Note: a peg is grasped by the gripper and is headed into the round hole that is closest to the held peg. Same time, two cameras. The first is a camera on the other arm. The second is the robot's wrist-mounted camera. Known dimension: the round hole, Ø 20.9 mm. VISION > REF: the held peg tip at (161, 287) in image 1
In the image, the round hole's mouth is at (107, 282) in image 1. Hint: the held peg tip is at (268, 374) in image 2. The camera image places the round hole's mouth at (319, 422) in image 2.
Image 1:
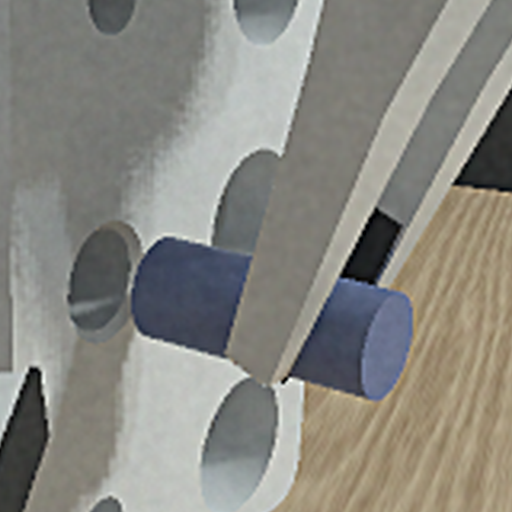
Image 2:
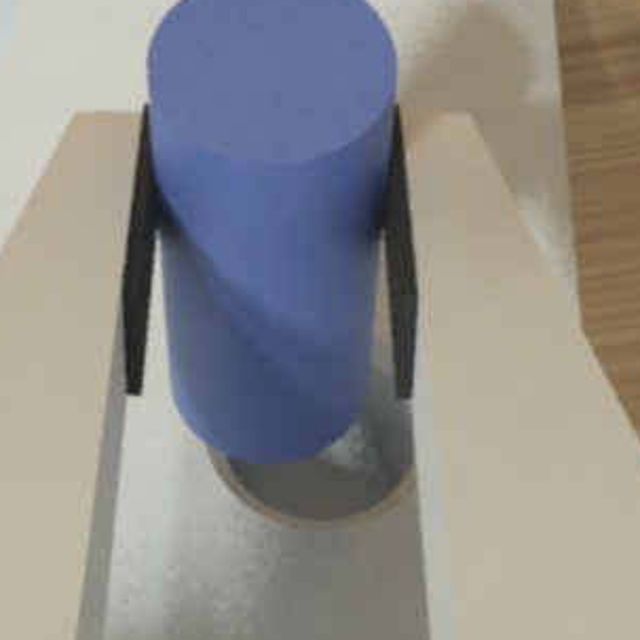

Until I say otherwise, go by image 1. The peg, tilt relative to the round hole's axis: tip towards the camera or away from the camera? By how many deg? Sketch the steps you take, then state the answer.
If it were straight, the peg would be seen about 57° from end-on
It's seen about 57° from end-on
Its back end leans 57 - 57 = 0°
=> 0°
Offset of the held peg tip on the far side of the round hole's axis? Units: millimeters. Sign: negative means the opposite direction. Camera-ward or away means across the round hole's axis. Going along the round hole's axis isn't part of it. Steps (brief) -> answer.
Image 1: tip at (161, 287), round hole at (107, 282)
Image 2: tip at (268, 374), round hole at (319, 422)
Let g be the gap along the axis, d the offset away from image 1's camera, and s the offset downward in image 1
s ≈ -1.7 mm
In image 1 it looks 10.6 mm out along the axis: 0.82 g + 0.57 d = 10.6
In image 2 it looks -5.4 mm across the axis (right is positive): -0.94 d + 0.34 s = -5.4
Solving: g = 9.4 mm, d = 5.1 mm
=> 5.1
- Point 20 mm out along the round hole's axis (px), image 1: (191, 304)
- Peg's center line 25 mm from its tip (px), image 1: (269, 315)
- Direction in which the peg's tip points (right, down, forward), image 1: [-0.86, -0.25, 0.44]
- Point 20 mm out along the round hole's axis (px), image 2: (324, 323)
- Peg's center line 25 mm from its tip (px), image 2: (270, 237)
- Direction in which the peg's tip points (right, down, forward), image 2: [0.04, 0.59, 0.81]
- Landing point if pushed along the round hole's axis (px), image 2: (268, 418)
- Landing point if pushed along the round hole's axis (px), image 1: (123, 277)
